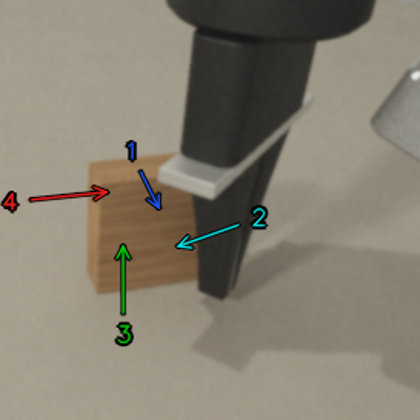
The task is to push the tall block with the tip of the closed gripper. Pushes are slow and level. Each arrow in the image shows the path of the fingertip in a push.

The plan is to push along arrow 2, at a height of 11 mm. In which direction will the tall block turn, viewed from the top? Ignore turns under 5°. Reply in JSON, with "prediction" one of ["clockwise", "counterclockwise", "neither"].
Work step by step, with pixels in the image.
The push goes from (238, 224) to (178, 246).
In the image, it goes mostly left.
The center of mass is at (151, 223). Projected to the push's height, it's at (148, 256).
The push's line passes through the center of mass.
Pushing left, through the center of mass, slides it with almost no turn.
Answer: {"prediction": "neither"}
